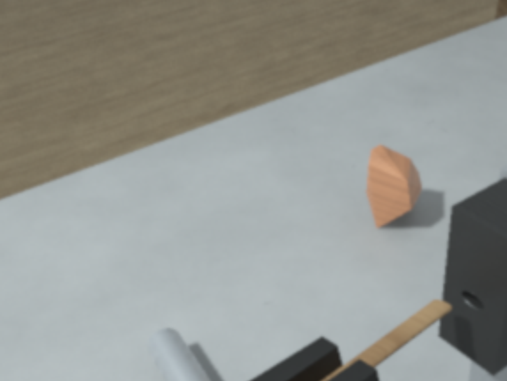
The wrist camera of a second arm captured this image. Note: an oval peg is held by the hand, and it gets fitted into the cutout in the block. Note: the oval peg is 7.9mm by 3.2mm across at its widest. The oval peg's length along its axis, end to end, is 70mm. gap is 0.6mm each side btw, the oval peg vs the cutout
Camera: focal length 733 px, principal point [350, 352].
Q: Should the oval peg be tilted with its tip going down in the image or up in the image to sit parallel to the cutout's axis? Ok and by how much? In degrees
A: 4° down
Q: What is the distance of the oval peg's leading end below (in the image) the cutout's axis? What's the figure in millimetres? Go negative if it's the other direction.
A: -3.9
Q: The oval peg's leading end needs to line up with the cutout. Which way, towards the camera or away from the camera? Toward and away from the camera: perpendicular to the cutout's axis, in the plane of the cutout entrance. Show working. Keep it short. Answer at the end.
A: Tip at [443, 304], cutout at [472, 300]
Gap along the axis ≈ 7.3 mm
Pushed straight in, it lands at [459, 294]
Its miss has a component of 7.3 px away from the camera
Scale that way ≈ 1.93 px/mm
Offset = 7.3 / 1.93 = 3.8 mm
=> towards
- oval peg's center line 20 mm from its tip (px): [400, 335]
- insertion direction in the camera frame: [0.76, -0.47, 0.46]
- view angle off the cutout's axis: 53°
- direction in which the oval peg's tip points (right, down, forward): [0.71, -0.51, 0.49]
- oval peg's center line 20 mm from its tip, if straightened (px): [397, 333]
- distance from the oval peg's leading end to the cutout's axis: 5.4 mm
